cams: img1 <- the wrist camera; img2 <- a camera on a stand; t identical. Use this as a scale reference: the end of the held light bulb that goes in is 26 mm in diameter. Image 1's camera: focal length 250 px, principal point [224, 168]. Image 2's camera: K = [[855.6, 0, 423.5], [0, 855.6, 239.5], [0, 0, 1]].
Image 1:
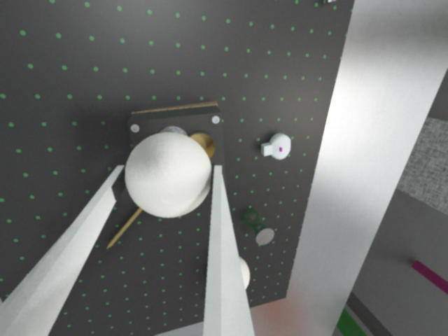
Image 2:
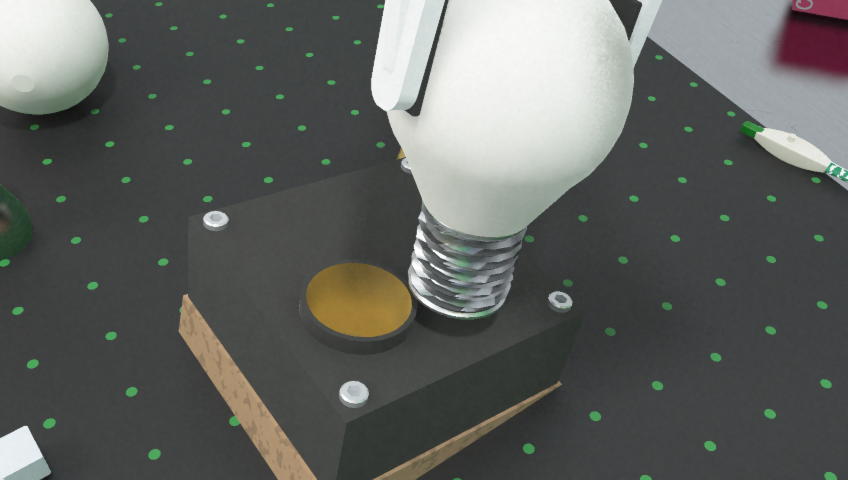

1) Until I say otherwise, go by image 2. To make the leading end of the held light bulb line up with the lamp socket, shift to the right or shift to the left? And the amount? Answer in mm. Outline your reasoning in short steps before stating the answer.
Leading end at [456, 287], lamp socket at [359, 298]
Gap along the axis ≈ 4.4 mm
Pushed straight in, it lands at [453, 300]
Its miss has a component of 92.2 px to the right
Scale that way ≈ 3.97 px/mm
Offset = 92.2 / 3.97 = 23.2 mm
Answer: 23.2 mm left
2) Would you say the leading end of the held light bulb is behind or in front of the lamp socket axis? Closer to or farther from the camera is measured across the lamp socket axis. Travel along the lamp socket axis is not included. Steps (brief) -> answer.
Image 2: leading end at [456, 287], lamp socket at [359, 298]
Image 1: leading end at [173, 140], lamp socket at [200, 148]
Let g be the gap along the axis, d the offset away from image 2's camera, and s the offset to the right in image 2
s ≈ 23.2 mm
In image 2 it looks 6.7 mm out along the axis: 0.73 g + 0.68 d - 0.05 s = 6.7
In image 1 it looks -20.4 mm across the axis (right is positive): -0.76 d - 0.65 s = -20.4
Solving: g = 4.2 mm, d = 7.0 mm
Answer: behind
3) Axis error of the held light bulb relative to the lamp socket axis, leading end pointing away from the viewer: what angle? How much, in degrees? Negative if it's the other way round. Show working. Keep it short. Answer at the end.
Leading end at [456, 287]
50 mm back along its center line: [499, 113]
If it were straight, that would be at [502, 118]
The difference has a component of 4.9 px away from the viewer
At about 2.31 px/mm, that's 4.9 / 2.31 = 2.1 mm
Its rear end leans asin(2.1 / 50) = 2° that way, so its leading end points toward the viewer
Answer: -2
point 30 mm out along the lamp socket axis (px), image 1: [202, 162]
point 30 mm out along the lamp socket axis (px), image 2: [376, 202]
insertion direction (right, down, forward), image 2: [-0.17, 0.76, 0.62]
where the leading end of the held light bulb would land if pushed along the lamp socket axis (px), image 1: [173, 138]
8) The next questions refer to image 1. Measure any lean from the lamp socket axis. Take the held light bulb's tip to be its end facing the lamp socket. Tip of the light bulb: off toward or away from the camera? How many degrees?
Toward, 2°
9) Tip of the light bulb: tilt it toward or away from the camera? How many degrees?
Away, 2°
